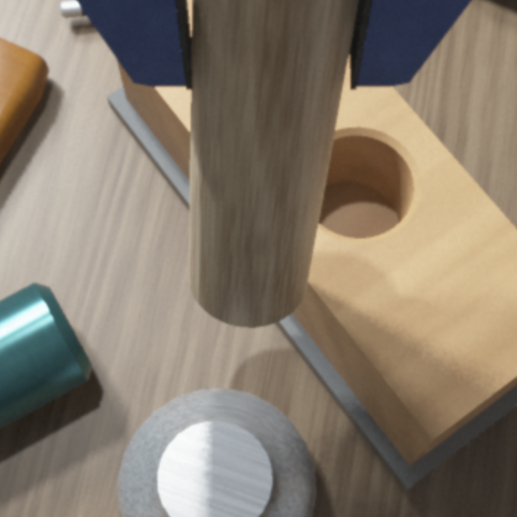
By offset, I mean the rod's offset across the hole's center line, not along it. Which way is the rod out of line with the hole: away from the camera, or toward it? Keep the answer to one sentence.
It is out of line toward the camera.
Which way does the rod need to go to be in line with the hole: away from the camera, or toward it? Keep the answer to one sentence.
It needs to go away from the camera.
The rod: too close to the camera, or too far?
Too close
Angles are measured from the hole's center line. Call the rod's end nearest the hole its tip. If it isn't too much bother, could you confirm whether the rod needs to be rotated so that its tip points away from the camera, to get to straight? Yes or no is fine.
Yes
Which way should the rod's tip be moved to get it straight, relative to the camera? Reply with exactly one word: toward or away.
away
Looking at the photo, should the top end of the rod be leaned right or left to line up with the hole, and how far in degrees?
Left, 1.5°
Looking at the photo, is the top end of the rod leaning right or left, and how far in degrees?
Right, 1.5°
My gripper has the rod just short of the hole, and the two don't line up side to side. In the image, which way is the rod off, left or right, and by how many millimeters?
Left, 15.7 mm
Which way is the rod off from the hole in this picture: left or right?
left
